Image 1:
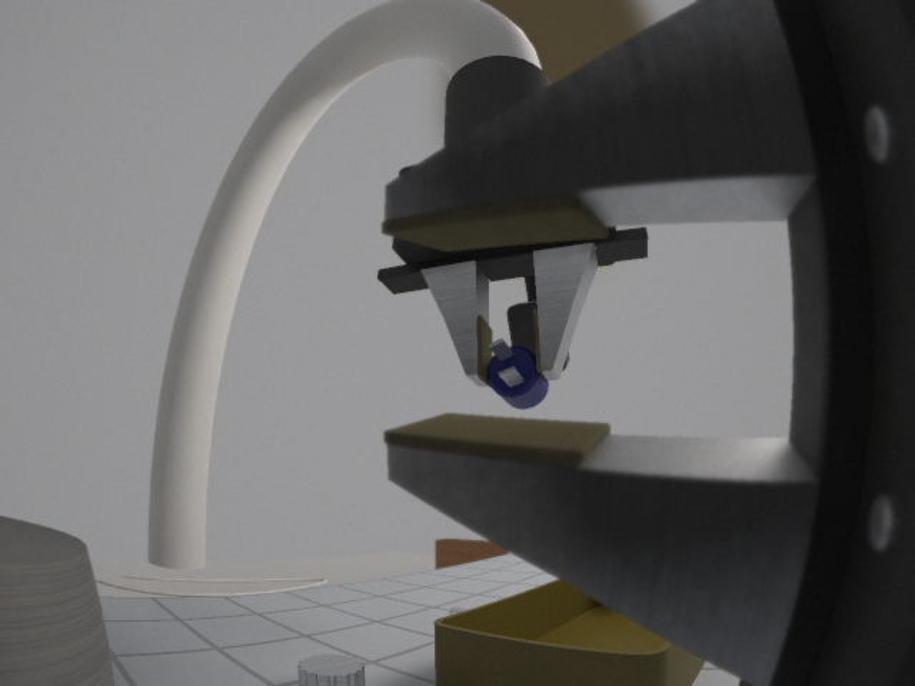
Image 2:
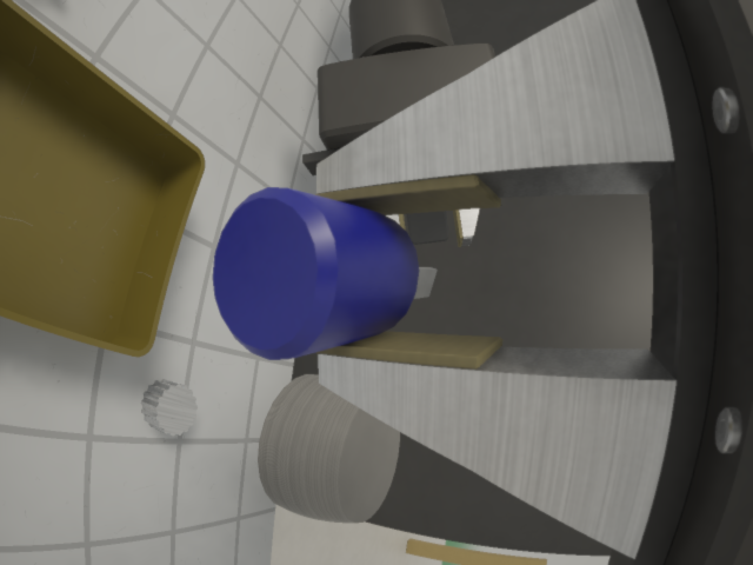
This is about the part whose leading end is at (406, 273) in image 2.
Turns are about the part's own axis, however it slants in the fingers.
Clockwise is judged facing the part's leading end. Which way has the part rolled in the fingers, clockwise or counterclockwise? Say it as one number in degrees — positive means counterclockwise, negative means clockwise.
18.2
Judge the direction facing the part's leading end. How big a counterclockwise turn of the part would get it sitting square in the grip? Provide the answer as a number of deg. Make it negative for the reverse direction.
-18.2
